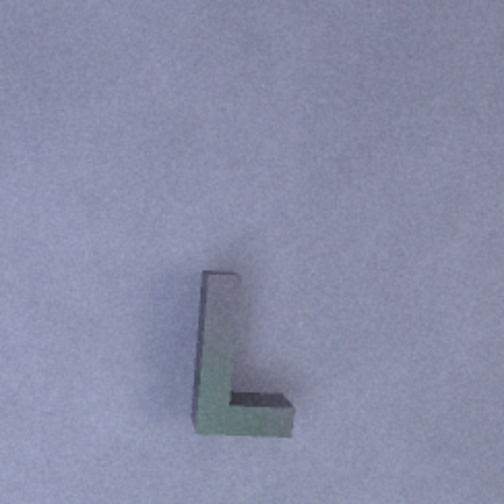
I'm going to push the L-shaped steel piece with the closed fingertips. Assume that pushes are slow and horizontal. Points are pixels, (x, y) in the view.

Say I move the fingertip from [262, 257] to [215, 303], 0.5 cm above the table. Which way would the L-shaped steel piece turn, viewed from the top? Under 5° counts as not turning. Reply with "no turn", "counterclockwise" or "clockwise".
counterclockwise
